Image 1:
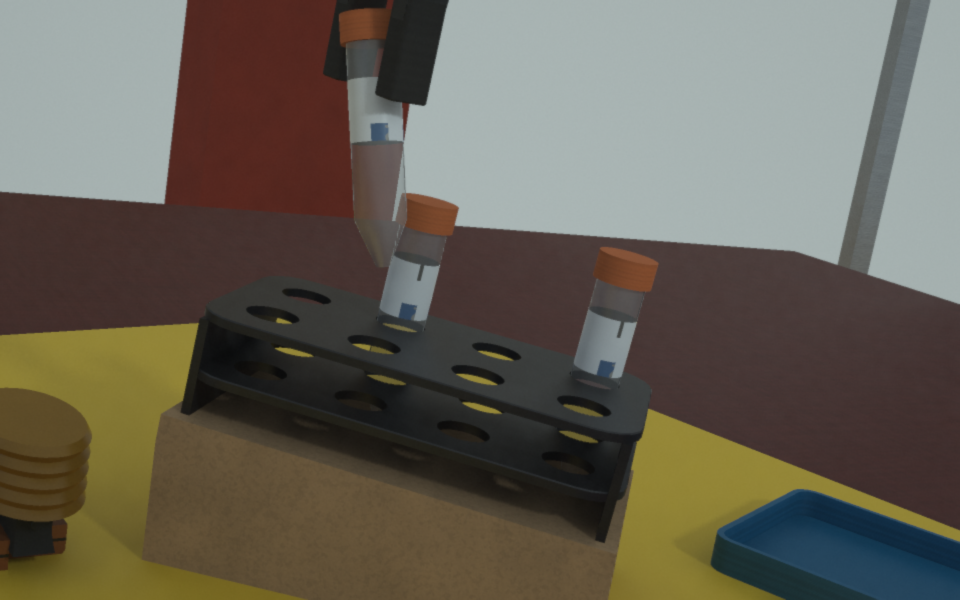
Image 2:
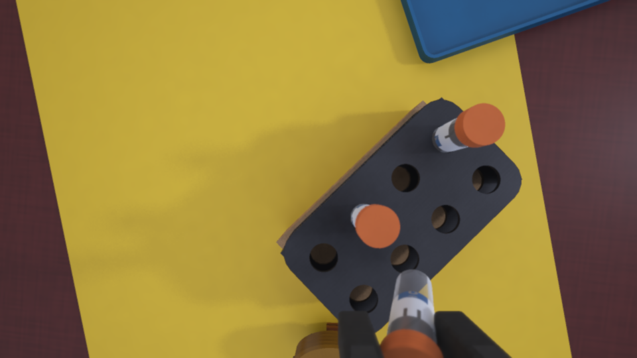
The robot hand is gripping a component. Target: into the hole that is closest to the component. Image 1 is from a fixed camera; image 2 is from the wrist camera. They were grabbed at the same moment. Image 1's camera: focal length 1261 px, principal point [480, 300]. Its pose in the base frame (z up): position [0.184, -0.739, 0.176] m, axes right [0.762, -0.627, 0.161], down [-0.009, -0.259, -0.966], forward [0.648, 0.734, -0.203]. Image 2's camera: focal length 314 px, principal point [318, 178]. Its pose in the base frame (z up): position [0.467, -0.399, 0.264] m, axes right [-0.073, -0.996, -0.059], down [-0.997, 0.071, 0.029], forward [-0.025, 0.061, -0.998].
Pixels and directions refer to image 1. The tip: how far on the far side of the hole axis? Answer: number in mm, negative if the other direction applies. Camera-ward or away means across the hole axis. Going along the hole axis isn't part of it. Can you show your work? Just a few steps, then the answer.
Image 1: tip at [382, 267], hole at [374, 344]
Image 2: tip at [414, 274], hole at [404, 259]
Let g be the gap along the axis, d the offset away from image 1's camera, and s the offset to the right in image 1
s ≈ -2.8 mm
In image 1 it looks 23.6 mm out along the axis: 0.96 g + 0.27 d = 23.6
In image 2 it looks 8.0 mm out along the axis: 0.33 g - 0.94 d - 0.09 s = 8.0
Solving: g = 24.5 mm, d = 0.4 mm
Answer: 0.4
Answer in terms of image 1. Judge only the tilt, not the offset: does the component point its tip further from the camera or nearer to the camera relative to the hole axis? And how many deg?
nearer, 11°
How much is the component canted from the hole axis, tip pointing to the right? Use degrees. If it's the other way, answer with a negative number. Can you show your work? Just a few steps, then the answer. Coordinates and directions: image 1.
Tip at [382, 267]
50 mm back along its center line: [375, 103]
If it were straight, that would be at [420, 107]
The difference has a component of 45.8 px to the left
At about 3.33 px/mm, that's 45.8 / 3.33 = 13.8 mm
Its rear end leans asin(13.8 / 50) = 16° that way, so its tip points to the right
Answer: 16
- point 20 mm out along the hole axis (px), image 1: [388, 283]
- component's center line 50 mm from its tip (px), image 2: [411, 327]
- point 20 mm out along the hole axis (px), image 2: [415, 267]
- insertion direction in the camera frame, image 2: [0.00, 0.03, 1.00]
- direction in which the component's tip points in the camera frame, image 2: [0.31, -0.10, 0.95]
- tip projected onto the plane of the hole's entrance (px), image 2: [401, 262]
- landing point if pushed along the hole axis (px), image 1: [365, 341]
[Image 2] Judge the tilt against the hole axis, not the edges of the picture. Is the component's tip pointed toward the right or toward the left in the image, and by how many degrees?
Toward the right, 18°
